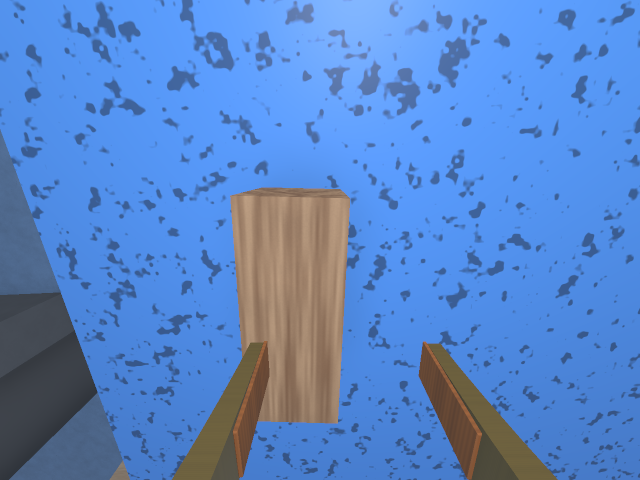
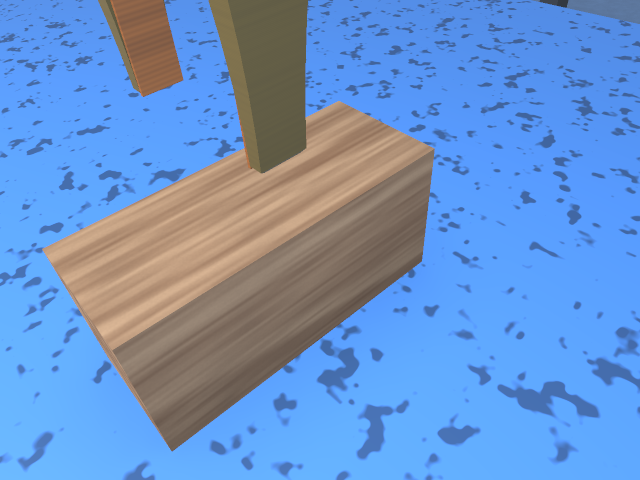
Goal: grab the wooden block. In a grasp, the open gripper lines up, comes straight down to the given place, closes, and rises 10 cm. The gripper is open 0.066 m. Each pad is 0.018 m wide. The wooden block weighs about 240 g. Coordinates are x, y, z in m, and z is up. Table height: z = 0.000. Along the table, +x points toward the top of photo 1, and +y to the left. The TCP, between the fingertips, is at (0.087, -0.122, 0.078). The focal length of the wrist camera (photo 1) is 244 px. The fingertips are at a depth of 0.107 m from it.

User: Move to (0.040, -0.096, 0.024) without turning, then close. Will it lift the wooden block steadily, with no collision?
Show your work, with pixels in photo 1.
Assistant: Open fingertips: (251, 357) and (346, 357)
Their height above the table: 0.024 m
Way in: clear.
The fingers overlap it by 0.036 m from their tips.
Width at the pads: 0.052 m
Once gripped, the pads press on it head-on.
Weight: about 240 g
Center of mass: (297, 296), 0.051 m horizontally from the middle of where it's gripped
The pads can hold that.
Answer: Yes

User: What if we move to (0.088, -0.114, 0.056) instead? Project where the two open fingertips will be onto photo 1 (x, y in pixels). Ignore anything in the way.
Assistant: (263, 326) and (390, 326)

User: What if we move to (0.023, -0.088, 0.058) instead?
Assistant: (223, 424) and (336, 425)

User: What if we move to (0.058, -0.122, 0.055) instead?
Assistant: (280, 370) and (398, 371)

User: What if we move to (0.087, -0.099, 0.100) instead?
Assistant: (190, 405) and (380, 407)
